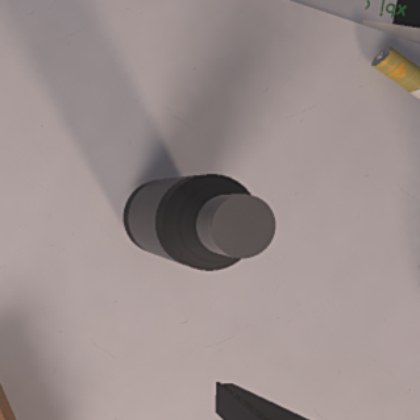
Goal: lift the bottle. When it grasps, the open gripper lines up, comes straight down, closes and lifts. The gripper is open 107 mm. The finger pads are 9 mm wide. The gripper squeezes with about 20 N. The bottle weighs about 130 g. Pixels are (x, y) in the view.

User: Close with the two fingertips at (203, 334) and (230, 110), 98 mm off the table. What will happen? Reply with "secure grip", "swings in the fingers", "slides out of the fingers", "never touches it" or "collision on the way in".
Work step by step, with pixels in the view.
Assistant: Way in: clear.
The fingers overlap it by 23 mm from their tips.
Width at the pads: 30 mm
Once gripped, the pads press on it about 30° from head-on.
Weight: about 130 g
Center of mass: (187, 220), 3 mm horizontally from the middle of where it's gripped
The pads can hold that.
Answer: secure grip
